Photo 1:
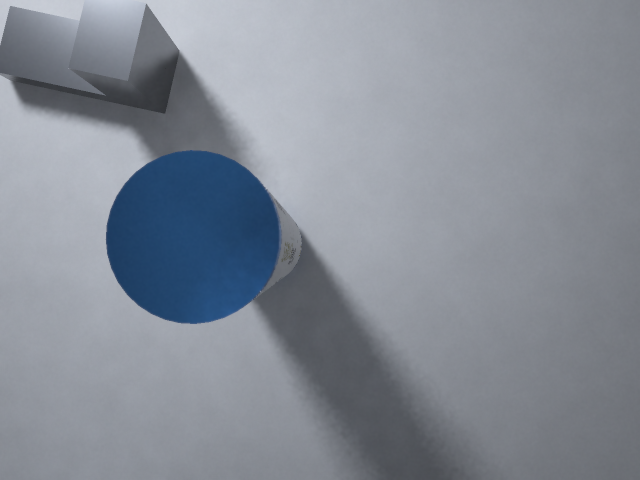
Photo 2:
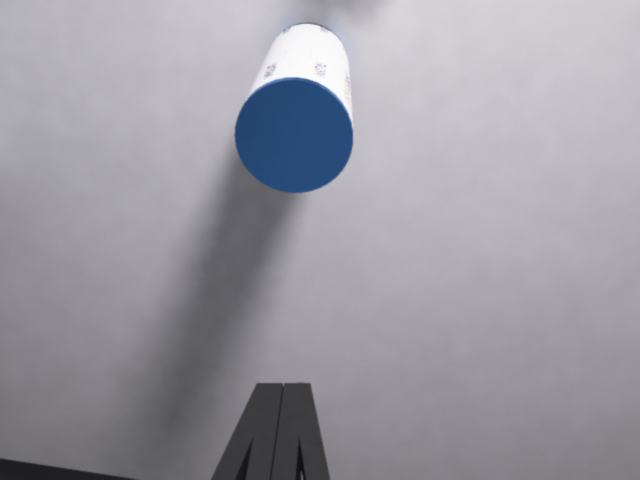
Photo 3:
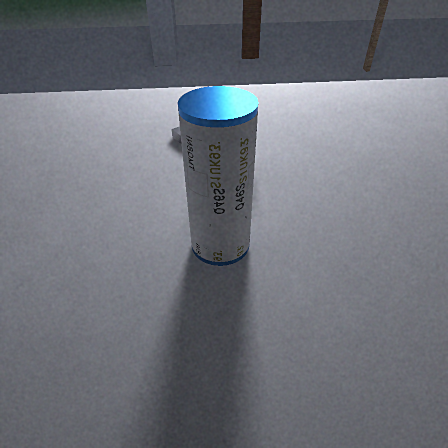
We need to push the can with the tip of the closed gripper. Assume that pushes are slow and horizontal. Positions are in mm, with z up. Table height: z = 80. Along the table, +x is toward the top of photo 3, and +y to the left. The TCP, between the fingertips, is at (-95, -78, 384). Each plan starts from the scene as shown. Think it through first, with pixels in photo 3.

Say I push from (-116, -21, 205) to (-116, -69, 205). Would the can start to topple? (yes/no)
Center of mass: (219, 184)
Path: (140, 115) to (212, 115)
The push is 125 mm up, and the edge of the base is 26 mm past the center of mass.
Tipping takes table friction over about 0.2, and most tables have more.
Answer: yes

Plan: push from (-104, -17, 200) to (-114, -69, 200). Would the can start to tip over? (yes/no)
Center of mass: (219, 184)
Path: (139, 113) to (211, 119)
The push is 120 mm up, and the edge of the base is 26 mm past the center of mass.
Tipping takes table friction over about 0.2, and most tables have more.
Answer: yes
